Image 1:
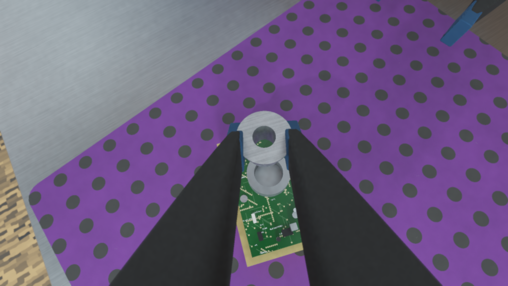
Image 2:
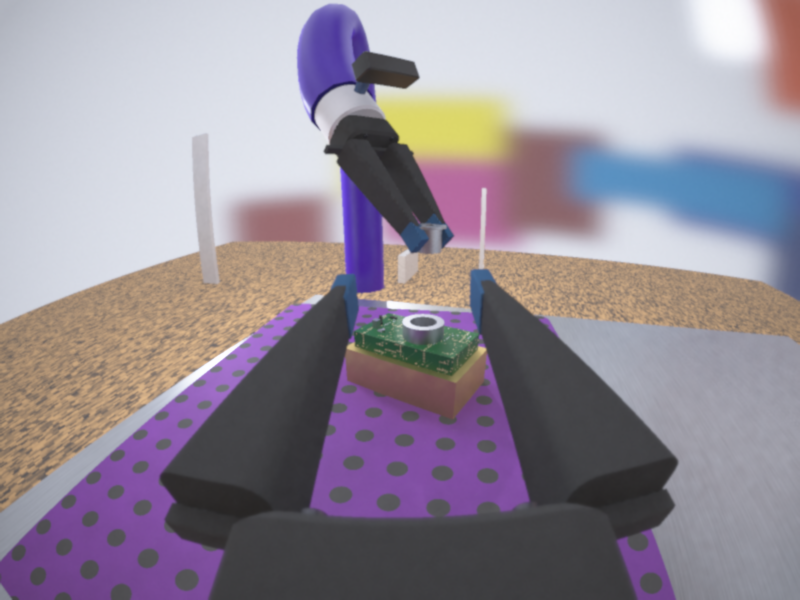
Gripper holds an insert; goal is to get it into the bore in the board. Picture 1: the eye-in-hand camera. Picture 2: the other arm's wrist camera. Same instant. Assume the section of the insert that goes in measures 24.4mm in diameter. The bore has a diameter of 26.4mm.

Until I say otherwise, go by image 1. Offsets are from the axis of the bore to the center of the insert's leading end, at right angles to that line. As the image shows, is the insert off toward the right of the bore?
No

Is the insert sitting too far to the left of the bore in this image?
Yes
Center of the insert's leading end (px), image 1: (264, 149)
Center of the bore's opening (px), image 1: (268, 172)
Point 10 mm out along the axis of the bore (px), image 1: (268, 169)
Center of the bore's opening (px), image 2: (423, 321)
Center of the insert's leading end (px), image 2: (427, 251)
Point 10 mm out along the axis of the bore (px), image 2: (423, 311)
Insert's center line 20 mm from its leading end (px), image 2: (428, 229)
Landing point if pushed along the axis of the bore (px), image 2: (426, 320)
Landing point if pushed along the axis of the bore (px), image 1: (264, 171)

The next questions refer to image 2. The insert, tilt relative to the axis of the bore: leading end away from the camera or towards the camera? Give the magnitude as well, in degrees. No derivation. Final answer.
0 degrees
